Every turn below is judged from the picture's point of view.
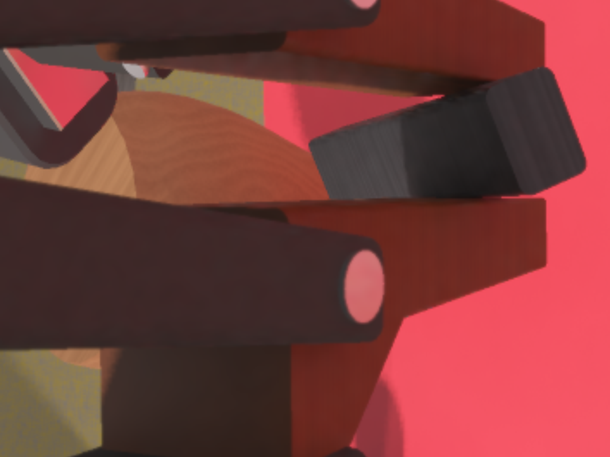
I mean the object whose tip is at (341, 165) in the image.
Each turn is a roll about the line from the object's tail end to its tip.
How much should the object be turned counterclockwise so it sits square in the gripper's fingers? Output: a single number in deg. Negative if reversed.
-21.8
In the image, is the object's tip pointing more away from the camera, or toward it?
away
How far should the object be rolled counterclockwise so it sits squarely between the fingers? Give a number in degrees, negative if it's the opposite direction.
-21.8
